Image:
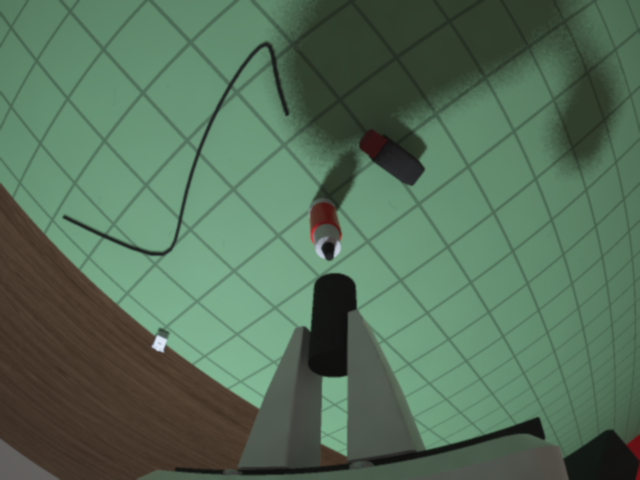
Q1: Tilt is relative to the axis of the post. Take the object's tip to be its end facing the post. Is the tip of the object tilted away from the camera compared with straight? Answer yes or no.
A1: no
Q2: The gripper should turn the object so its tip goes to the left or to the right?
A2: So the tip goes to the left.
